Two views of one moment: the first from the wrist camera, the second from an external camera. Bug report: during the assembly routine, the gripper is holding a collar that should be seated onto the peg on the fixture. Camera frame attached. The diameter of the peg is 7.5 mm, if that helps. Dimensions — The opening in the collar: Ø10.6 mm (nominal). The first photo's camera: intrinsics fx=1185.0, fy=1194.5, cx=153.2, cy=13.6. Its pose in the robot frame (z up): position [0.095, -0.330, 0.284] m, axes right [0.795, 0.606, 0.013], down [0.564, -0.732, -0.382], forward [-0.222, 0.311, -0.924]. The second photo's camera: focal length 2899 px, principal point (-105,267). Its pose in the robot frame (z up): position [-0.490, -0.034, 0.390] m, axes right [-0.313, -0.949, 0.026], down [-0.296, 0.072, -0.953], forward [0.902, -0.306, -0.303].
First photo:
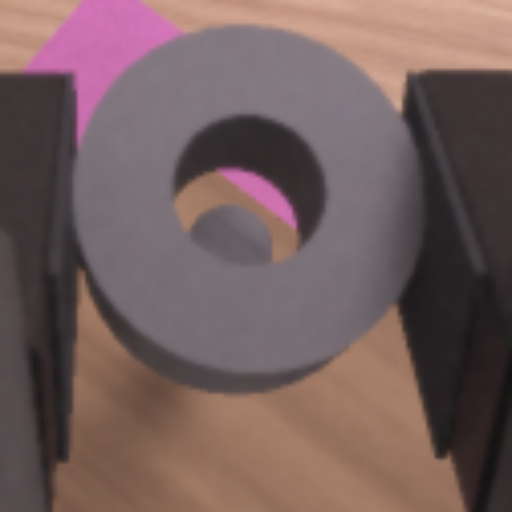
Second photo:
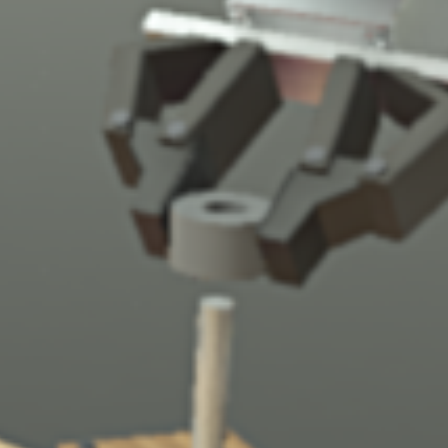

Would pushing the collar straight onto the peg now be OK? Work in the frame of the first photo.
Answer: Yes. It's lined up and straight, so slide it straight on.
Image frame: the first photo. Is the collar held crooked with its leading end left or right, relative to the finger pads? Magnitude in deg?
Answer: left, 0.9 degrees
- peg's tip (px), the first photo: (229,248)
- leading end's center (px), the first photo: (231,234)
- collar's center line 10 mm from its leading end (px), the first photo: (243,202)
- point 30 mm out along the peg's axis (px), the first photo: (263,151)
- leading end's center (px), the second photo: (222,265)
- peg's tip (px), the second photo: (217,302)
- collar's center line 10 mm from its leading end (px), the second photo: (224,223)
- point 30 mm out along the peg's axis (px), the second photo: (224,177)
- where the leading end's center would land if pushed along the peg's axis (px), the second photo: (220,302)
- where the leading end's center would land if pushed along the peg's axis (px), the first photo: (223,256)
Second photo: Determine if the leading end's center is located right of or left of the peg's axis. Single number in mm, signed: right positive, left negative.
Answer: +0.8
